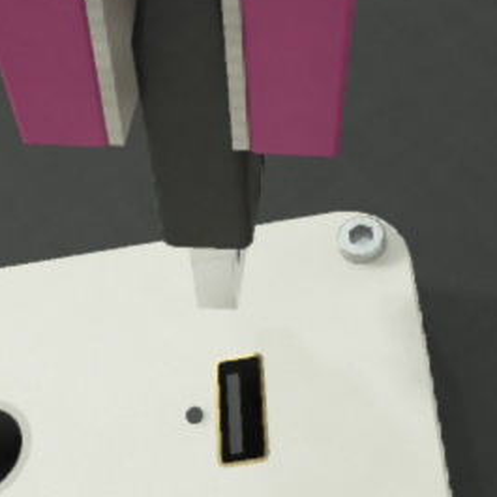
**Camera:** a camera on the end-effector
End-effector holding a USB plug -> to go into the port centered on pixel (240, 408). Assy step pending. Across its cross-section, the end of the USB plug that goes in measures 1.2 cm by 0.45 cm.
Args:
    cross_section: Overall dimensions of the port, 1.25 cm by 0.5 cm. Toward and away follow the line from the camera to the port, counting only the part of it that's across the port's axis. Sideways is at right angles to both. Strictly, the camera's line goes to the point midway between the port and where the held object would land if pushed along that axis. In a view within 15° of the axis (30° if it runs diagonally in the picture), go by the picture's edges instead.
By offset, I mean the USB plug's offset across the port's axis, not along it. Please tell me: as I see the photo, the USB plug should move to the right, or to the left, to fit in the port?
To the left
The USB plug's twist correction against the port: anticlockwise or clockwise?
The twist correction is anticlockwise.
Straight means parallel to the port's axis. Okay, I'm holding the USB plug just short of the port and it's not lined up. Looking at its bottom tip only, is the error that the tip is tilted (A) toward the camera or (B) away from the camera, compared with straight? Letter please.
A
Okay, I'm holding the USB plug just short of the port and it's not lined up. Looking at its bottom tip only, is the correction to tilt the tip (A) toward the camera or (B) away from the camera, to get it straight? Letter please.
B
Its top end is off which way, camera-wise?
Away from the camera.
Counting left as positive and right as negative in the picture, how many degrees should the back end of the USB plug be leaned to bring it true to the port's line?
10°
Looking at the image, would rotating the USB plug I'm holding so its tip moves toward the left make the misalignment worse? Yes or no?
Yes
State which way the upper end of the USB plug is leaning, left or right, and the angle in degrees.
Right, 10 degrees
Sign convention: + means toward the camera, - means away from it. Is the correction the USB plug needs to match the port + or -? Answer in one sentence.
The correction is +.
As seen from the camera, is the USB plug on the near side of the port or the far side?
far
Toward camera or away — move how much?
10.5 mm toward the camera.
